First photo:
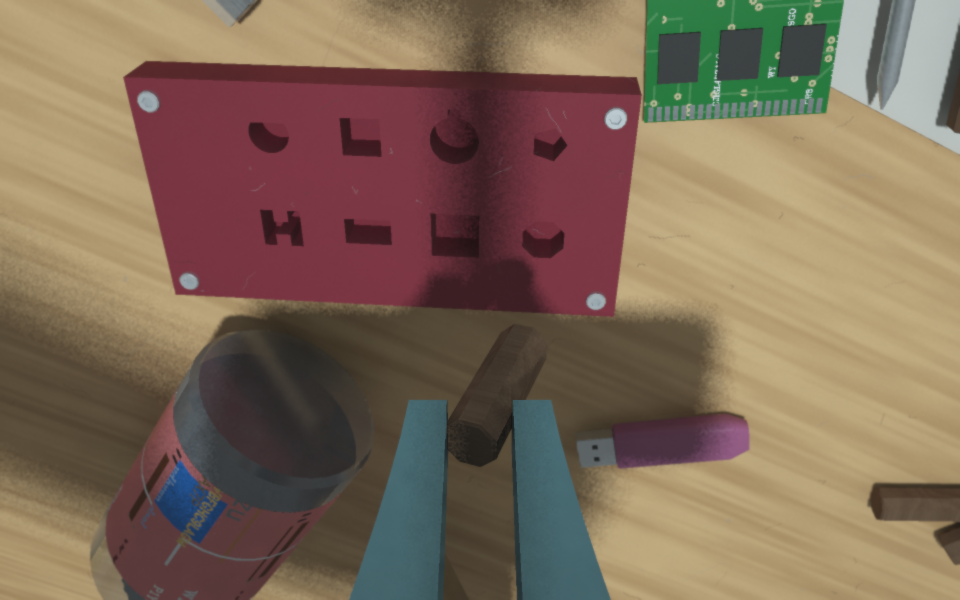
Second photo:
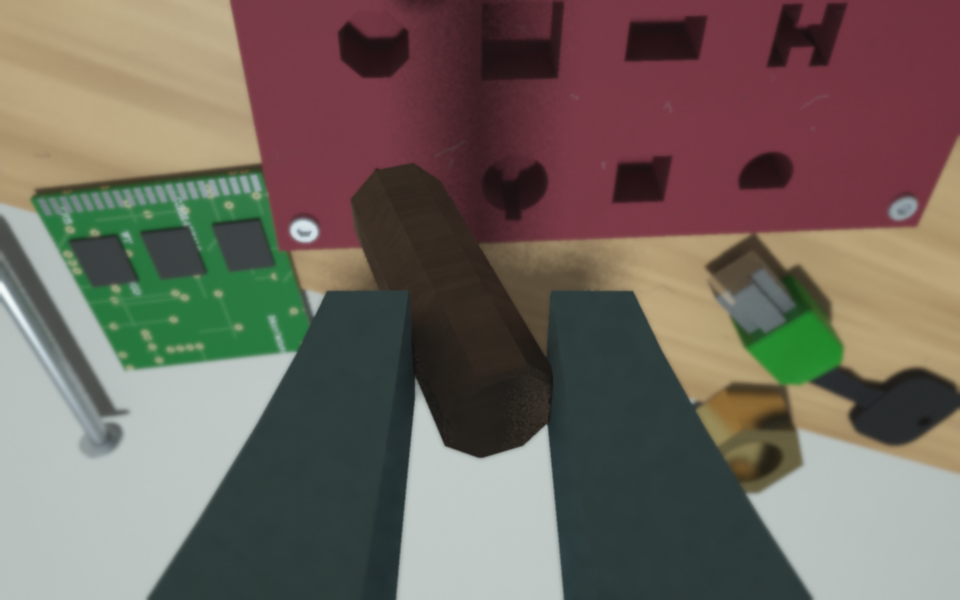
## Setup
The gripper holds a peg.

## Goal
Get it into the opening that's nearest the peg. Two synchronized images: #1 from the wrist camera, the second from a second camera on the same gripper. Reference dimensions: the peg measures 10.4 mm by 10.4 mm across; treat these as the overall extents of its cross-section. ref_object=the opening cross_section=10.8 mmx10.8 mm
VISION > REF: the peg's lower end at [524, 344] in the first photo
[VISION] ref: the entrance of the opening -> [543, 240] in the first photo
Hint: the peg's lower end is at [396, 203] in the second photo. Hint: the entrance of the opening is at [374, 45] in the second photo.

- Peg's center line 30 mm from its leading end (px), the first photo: [474, 434]
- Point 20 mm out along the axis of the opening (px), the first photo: [542, 280]
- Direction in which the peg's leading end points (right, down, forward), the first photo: [0.35, -0.51, 0.79]
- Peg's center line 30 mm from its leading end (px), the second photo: [490, 391]
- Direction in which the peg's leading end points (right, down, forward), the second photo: [-0.35, -0.63, 0.70]
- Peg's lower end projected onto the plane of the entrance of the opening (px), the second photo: [397, 39]
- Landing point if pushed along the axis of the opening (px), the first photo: [529, 242]
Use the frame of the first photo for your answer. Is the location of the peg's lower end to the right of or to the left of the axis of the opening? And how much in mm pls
Left, 3.6 mm
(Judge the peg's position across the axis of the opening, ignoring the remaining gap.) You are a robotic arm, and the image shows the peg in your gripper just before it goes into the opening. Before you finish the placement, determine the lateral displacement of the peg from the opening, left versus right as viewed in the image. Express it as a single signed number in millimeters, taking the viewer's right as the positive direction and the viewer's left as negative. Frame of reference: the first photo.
-3.6 mm
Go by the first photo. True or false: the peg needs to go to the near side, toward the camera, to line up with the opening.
True
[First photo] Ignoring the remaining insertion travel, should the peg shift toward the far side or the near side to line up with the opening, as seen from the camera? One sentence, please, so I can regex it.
It should shift toward the near side.
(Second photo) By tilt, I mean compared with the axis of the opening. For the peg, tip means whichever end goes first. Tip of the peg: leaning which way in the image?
Left
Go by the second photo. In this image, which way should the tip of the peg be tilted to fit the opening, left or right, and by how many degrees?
Right, 16 degrees
